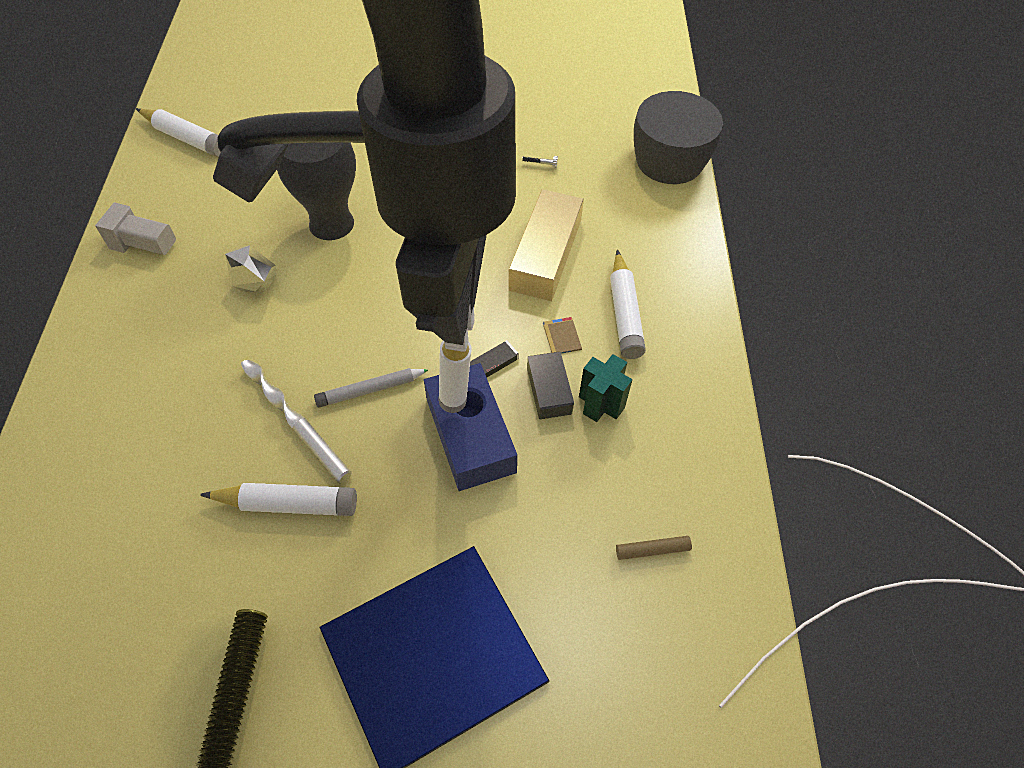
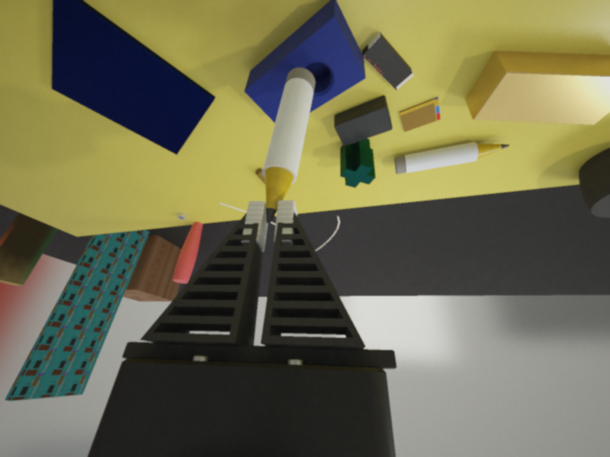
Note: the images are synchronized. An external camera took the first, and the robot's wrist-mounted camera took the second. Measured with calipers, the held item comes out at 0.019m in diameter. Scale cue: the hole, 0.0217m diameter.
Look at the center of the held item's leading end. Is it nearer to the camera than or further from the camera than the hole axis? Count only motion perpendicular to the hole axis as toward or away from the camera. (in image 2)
Nearer
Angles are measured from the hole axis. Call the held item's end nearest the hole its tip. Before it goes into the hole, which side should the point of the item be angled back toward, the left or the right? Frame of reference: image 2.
It should be angled back toward the left.
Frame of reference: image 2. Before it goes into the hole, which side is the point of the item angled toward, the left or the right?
It's angled toward the right.
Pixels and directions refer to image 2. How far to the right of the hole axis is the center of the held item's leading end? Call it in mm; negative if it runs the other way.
-10.5
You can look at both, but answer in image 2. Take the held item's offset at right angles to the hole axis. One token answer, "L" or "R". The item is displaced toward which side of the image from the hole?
L
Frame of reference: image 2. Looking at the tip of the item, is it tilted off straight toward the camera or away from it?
Toward
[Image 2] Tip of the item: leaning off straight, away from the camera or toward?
Toward
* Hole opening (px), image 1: x=468, y=402
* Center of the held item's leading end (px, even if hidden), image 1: x=452, y=400
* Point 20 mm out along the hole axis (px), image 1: x=467, y=387
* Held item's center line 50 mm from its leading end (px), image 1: x=454, y=368
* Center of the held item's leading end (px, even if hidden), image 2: x=301, y=80
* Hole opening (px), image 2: x=316, y=79
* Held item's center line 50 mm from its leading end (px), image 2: x=287, y=138
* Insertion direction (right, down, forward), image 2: [0.06, -0.88, 0.48]
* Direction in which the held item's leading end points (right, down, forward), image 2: [0.15, -0.92, 0.37]
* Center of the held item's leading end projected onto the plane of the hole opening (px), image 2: x=302, y=68
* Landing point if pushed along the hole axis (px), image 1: x=453, y=411
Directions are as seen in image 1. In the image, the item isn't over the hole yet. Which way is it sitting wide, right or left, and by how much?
Left, 10.8 mm
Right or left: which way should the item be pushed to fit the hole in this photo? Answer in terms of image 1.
It should be pushed to the right.
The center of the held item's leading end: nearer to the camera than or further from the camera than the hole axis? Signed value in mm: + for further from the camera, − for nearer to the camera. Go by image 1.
-6.2
